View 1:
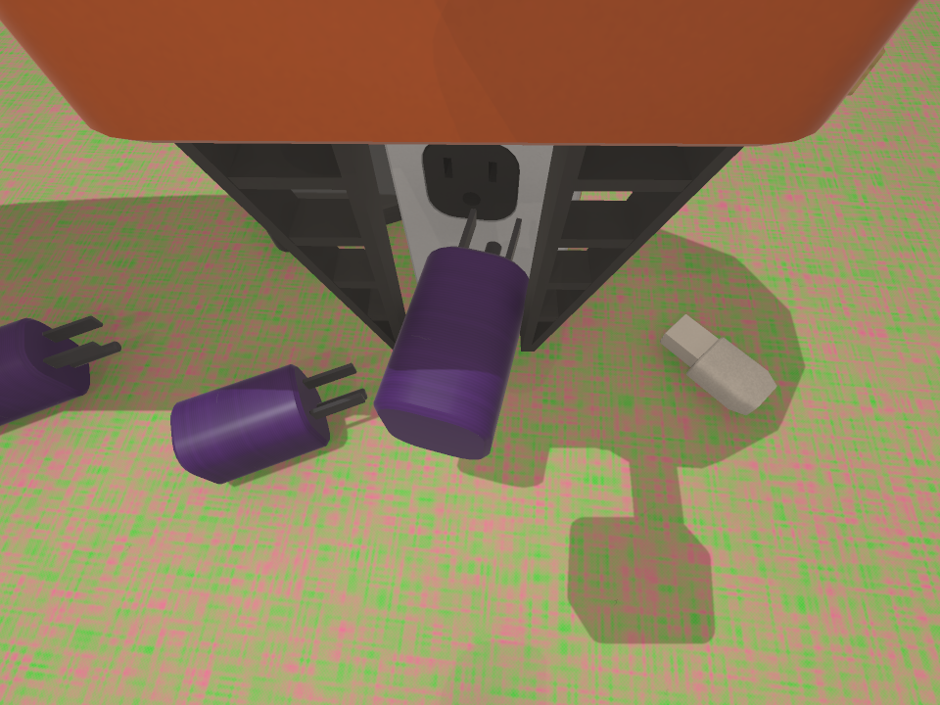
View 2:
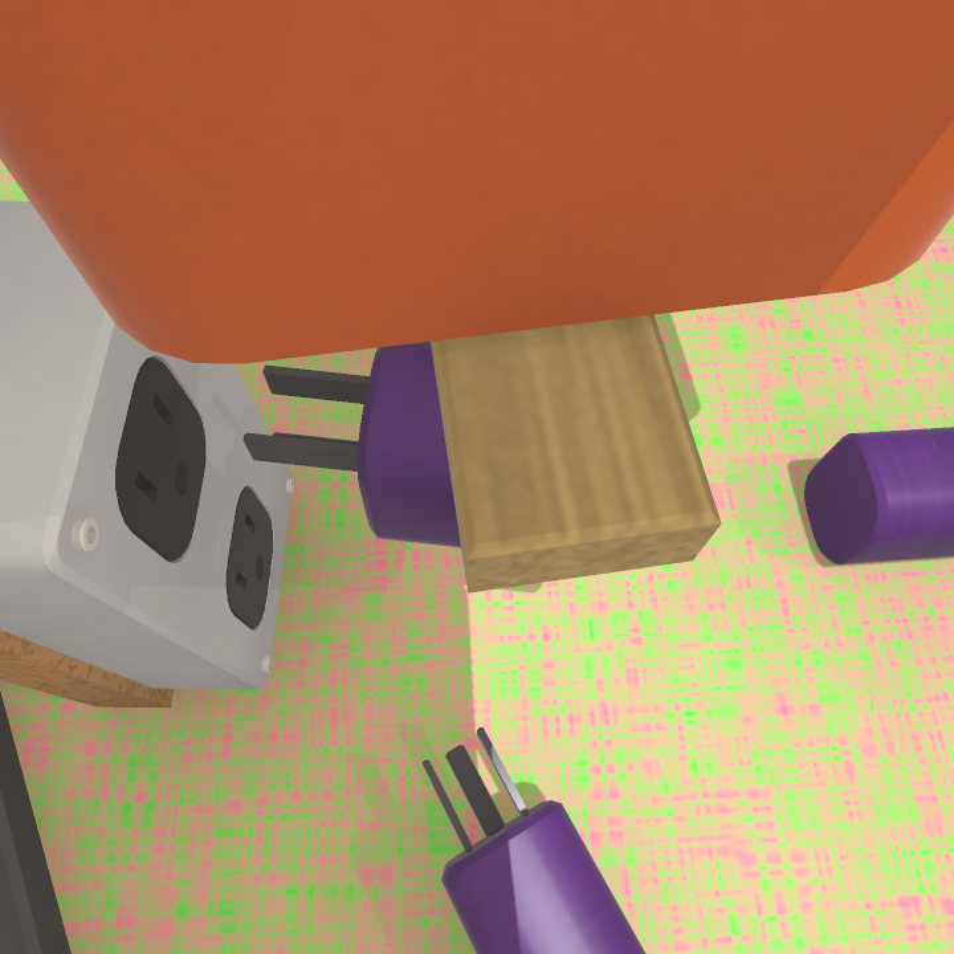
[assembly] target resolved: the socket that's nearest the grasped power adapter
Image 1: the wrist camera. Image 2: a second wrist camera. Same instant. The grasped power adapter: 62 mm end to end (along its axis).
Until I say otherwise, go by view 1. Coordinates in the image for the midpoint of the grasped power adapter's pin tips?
(495, 232)

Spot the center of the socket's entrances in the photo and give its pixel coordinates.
(470, 184)

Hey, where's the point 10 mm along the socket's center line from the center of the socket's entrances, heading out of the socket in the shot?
(465, 210)

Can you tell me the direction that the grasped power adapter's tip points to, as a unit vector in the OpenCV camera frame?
[0.26, -0.88, 0.40]

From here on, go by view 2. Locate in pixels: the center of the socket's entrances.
(168, 463)

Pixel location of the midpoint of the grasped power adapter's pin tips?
(264, 428)

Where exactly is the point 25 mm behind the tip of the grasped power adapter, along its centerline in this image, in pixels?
(412, 444)

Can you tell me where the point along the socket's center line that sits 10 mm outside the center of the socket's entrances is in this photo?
(232, 463)

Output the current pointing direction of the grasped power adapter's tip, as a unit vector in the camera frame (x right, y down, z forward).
[-0.99, -0.11, 0.02]

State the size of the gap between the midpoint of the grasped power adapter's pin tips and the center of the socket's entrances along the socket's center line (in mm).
12.5 mm

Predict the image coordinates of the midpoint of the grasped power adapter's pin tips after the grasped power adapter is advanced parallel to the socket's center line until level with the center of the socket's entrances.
(189, 427)

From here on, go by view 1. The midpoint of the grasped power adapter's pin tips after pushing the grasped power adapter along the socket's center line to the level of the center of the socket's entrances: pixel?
(501, 200)

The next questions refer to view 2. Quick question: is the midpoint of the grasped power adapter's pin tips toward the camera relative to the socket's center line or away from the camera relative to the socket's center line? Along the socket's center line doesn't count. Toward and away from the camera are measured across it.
away

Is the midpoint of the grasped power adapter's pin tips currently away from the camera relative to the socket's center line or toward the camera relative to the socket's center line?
away

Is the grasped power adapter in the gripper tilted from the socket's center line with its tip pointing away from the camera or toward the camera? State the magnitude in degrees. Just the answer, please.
away, 1 degree

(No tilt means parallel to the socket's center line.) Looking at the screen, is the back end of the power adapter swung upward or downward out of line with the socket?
downward

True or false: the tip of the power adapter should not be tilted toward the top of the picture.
True

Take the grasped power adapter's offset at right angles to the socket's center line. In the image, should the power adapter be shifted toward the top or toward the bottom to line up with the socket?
Toward the bottom

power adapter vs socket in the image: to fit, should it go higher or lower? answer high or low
low
